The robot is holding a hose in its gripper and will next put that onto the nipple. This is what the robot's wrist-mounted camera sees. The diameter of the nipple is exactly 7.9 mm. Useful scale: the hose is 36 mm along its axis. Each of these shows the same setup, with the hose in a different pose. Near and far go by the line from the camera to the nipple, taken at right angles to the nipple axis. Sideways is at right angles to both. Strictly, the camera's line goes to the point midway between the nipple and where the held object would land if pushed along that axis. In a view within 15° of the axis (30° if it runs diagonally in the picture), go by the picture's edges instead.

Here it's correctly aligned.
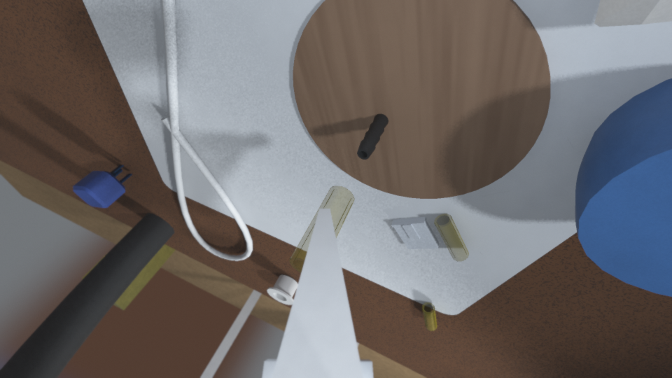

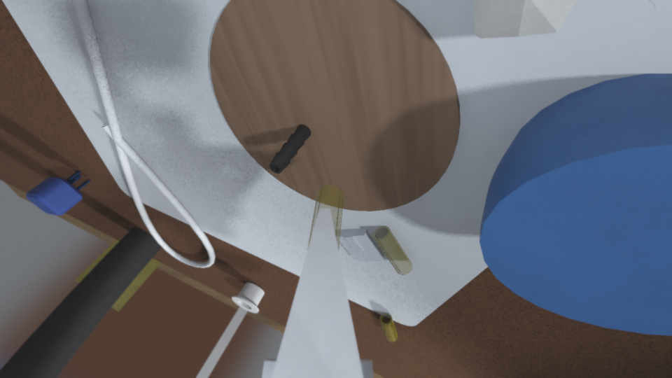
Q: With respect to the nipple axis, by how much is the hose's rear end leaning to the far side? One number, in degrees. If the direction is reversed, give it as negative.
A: -10
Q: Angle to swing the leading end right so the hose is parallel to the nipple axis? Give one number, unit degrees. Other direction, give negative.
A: 15
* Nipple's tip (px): (275, 168)

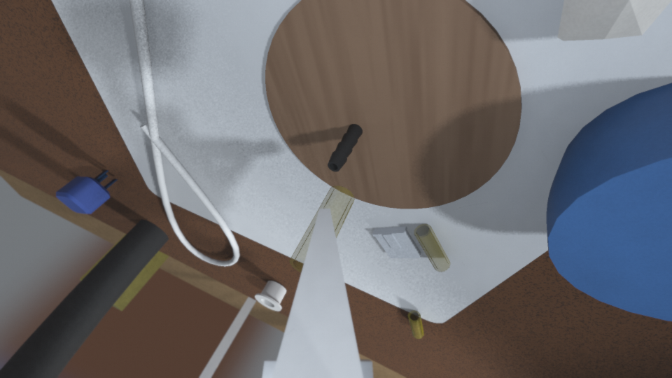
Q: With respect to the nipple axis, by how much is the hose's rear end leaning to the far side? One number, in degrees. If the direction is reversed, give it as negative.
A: 0
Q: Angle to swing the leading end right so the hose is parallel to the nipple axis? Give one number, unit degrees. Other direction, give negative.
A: 0
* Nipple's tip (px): (333, 166)

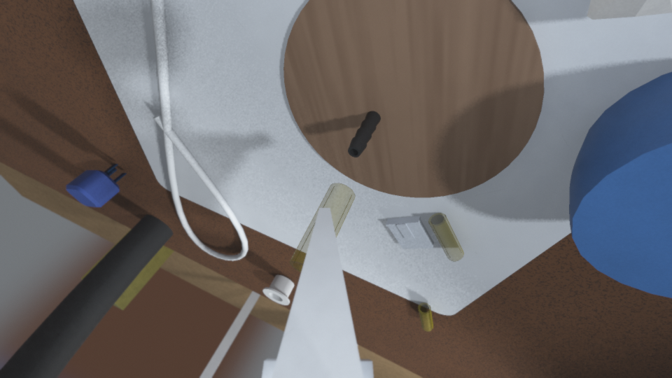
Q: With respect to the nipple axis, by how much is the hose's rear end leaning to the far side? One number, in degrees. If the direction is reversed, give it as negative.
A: 7
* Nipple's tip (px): (354, 152)

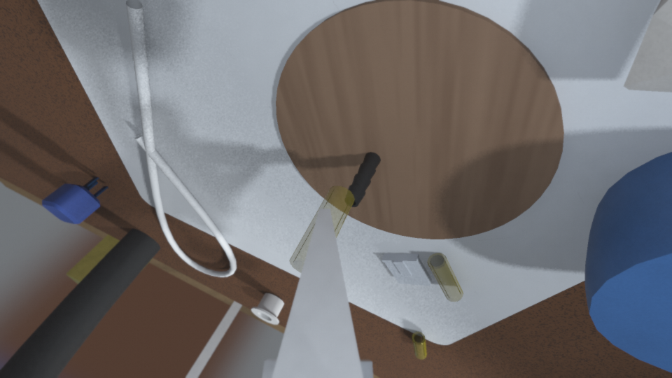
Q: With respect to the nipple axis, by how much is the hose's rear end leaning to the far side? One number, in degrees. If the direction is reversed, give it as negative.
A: 0
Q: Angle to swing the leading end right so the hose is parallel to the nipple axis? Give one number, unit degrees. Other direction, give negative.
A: 0
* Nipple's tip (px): (351, 202)

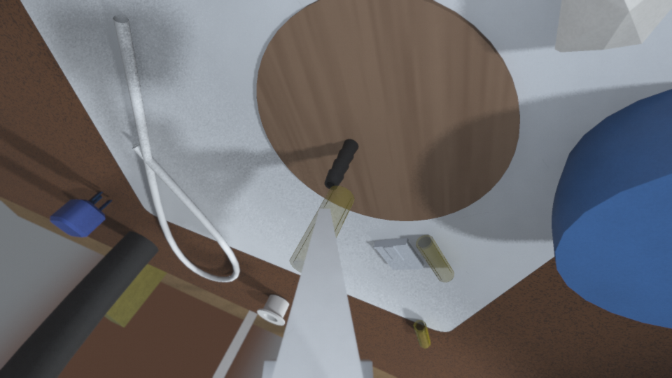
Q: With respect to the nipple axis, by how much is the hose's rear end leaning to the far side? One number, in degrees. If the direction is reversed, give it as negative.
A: 1
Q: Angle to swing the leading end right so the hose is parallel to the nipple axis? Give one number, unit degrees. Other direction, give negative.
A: -2
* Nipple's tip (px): (330, 185)

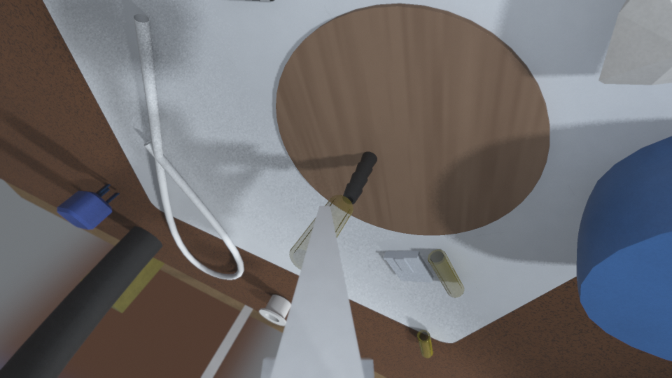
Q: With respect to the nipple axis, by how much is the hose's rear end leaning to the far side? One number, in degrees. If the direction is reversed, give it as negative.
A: -17
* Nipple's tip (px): (348, 199)

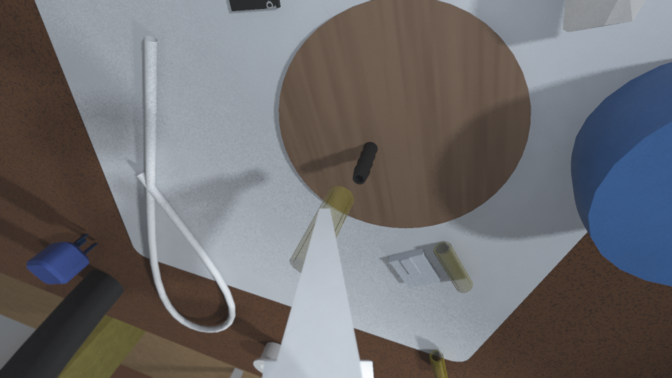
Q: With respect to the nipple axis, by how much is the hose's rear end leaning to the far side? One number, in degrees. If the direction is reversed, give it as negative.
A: 12
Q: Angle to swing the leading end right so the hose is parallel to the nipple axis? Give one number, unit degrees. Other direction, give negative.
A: -4
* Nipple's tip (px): (359, 178)
